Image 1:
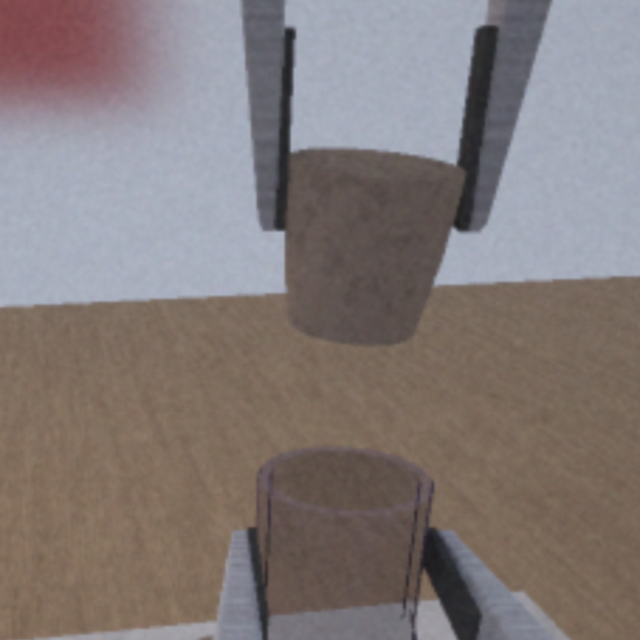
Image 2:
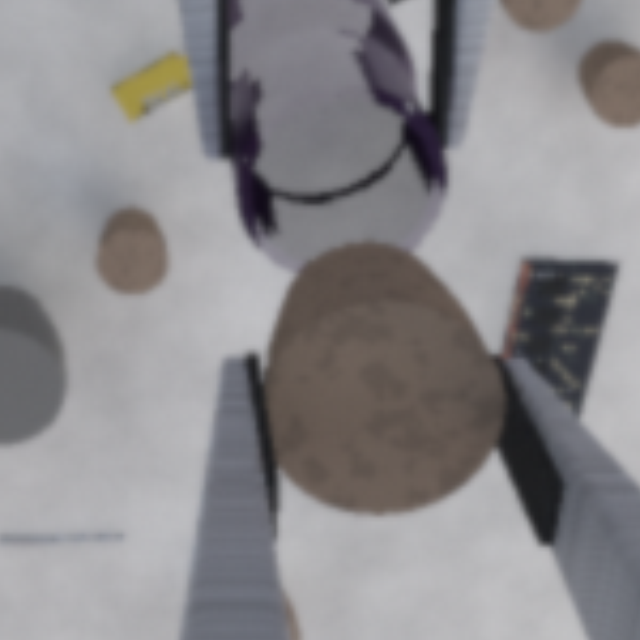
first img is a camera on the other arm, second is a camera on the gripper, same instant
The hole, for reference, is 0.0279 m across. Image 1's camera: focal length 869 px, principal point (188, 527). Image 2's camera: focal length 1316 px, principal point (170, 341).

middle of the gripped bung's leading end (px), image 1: (350, 323)
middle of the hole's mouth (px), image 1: (344, 478)
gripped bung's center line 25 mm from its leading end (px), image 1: (374, 177)
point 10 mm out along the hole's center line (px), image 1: (348, 427)
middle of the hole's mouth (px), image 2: (341, 187)
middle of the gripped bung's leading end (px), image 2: (364, 320)
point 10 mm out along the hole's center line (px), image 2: (350, 214)
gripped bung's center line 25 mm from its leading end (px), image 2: (380, 404)
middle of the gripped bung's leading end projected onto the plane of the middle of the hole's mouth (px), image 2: (339, 236)
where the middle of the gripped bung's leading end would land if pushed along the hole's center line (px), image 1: (338, 461)
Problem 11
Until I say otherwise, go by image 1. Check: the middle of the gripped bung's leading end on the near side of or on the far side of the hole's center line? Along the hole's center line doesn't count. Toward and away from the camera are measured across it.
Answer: far side
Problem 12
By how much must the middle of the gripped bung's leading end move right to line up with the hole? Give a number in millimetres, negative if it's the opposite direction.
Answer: 1.4
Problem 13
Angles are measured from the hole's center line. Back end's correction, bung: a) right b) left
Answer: b
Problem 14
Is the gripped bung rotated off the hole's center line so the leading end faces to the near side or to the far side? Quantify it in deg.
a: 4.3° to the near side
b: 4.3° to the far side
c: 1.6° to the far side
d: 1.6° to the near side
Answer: b
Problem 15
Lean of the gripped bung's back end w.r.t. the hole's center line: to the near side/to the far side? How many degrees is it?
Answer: near side, 4.3°
